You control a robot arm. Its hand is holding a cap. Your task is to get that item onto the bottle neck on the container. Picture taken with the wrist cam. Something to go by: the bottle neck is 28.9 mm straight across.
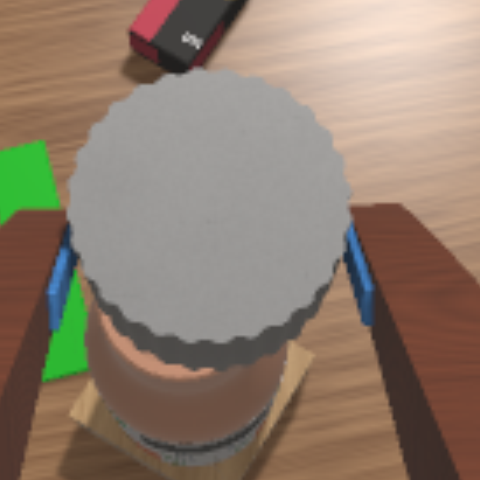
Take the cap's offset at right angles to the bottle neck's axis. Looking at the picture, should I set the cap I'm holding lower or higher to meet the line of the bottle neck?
higher
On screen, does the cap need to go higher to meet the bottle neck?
Yes
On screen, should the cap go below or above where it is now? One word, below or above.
above
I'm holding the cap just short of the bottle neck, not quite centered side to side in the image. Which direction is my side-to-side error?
Rightward.
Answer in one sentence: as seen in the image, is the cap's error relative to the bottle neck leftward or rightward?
Its error is rightward.
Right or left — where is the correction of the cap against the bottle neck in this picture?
Left
